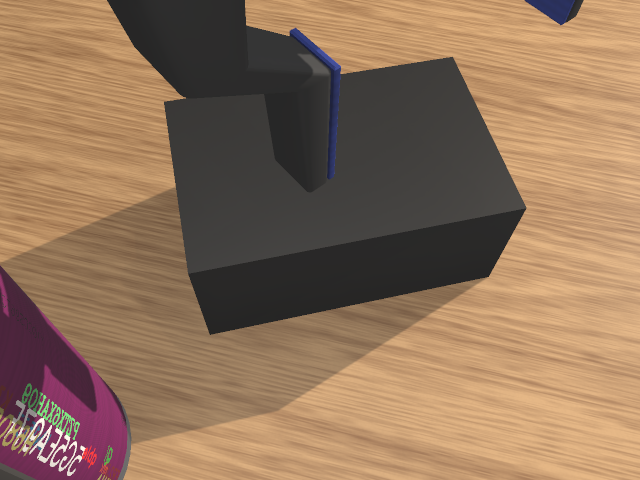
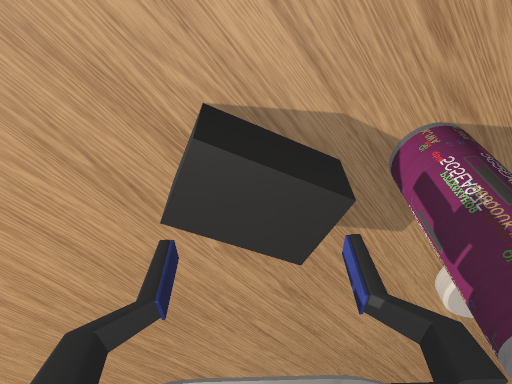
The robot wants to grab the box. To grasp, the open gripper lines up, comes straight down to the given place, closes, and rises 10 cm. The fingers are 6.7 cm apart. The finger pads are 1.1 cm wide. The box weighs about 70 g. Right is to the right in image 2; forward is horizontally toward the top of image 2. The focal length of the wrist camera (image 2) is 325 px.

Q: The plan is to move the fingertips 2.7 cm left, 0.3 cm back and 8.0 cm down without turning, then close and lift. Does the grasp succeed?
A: No.
